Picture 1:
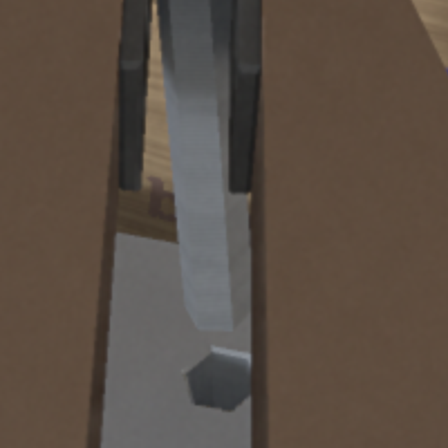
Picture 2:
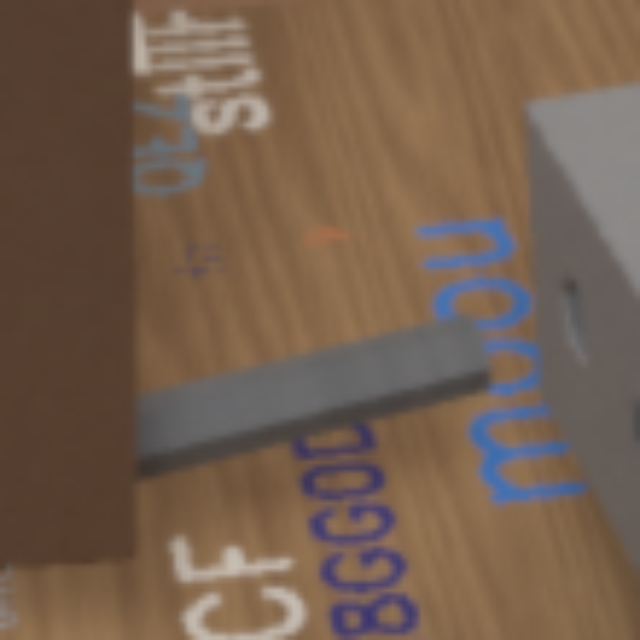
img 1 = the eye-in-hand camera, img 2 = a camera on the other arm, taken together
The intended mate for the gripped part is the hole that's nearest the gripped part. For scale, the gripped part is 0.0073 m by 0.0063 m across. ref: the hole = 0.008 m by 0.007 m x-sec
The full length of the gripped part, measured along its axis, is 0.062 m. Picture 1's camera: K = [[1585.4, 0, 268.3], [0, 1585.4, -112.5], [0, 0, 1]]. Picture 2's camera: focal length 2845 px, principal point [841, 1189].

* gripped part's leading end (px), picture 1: [219, 307]
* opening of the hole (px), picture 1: [221, 378]
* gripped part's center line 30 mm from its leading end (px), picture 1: [201, 84]
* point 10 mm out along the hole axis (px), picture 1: [220, 316]
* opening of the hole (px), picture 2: [574, 317]
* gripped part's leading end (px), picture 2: [479, 352]
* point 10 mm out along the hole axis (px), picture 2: [473, 336]
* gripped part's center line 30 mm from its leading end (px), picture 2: [171, 430]
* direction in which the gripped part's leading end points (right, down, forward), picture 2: [0.91, -0.32, 0.27]
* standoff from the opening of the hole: 10 mm
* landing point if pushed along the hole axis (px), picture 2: [576, 333]
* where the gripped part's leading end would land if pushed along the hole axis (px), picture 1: [220, 367]
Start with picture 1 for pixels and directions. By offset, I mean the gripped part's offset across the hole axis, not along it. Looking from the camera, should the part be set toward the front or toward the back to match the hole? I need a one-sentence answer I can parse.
It should be set toward the front.
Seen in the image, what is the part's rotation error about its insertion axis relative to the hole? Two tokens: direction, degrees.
anticlockwise 8
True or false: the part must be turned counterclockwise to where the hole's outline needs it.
False
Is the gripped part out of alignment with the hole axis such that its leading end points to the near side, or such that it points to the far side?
near side
